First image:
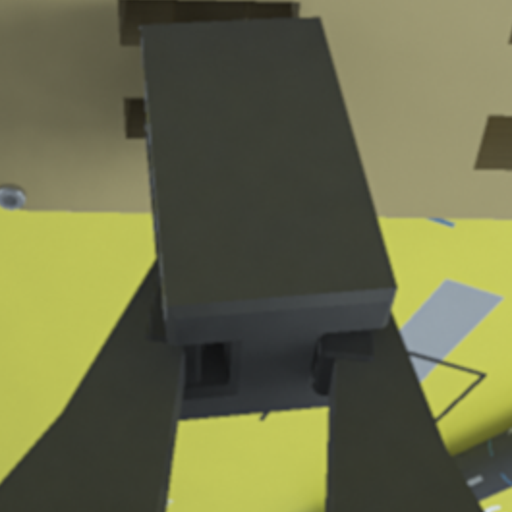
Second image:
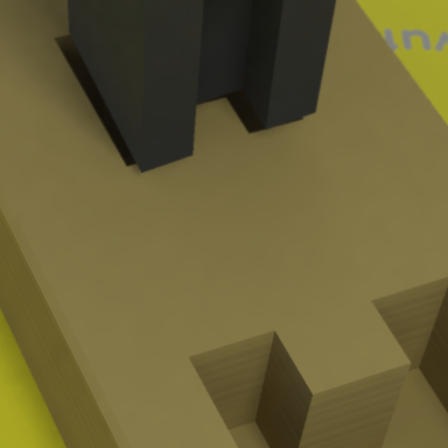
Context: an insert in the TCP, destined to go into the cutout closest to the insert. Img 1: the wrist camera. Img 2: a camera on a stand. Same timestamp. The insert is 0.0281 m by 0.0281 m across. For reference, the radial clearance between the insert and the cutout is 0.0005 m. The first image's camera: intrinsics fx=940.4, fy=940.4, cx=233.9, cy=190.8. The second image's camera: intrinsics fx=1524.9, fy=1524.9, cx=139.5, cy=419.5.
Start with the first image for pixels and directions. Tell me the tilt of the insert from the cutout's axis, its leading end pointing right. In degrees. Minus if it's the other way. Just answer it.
-7

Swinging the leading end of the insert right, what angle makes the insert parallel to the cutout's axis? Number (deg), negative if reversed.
7

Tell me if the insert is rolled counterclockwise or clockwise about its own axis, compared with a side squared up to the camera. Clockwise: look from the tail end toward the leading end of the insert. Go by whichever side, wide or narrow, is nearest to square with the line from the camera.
clockwise

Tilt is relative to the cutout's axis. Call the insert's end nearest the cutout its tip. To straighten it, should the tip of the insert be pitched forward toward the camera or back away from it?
The tip should be pitched back away from the camera.

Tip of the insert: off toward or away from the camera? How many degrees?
Toward, 6°

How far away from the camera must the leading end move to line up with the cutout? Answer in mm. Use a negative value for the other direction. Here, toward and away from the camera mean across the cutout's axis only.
0.4
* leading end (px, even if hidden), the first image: (227, 83)
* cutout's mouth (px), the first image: (207, 74)
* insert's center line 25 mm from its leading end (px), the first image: (247, 196)
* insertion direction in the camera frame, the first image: [-0.01, -0.68, 0.73]
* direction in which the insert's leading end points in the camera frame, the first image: [-0.12, -0.75, 0.65]
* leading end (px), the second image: (190, 76)
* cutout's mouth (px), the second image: (177, 78)
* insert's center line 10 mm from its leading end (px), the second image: (193, 32)
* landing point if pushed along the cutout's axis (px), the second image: (188, 91)
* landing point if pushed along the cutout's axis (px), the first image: (227, 72)
